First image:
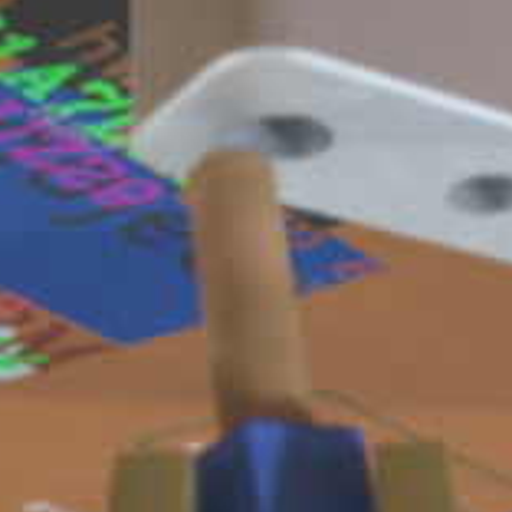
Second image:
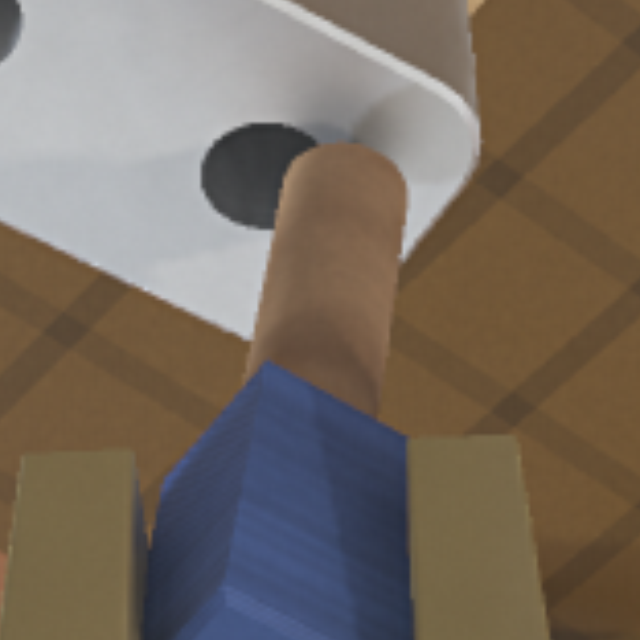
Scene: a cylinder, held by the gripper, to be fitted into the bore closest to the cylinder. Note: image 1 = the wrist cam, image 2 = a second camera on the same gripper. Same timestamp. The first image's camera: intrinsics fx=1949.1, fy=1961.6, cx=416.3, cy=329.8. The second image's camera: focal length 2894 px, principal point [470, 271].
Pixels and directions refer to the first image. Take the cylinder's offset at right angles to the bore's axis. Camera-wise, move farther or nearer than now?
Nearer
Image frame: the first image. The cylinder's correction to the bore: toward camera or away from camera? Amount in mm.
Toward camera, 0.7 mm.
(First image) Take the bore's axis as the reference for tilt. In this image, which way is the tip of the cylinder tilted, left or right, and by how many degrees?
Left, 7 degrees
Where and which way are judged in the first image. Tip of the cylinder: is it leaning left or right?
Left.
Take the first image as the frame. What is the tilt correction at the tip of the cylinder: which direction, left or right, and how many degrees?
Right, 7°
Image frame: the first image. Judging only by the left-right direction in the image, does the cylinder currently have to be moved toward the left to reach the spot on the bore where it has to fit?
No
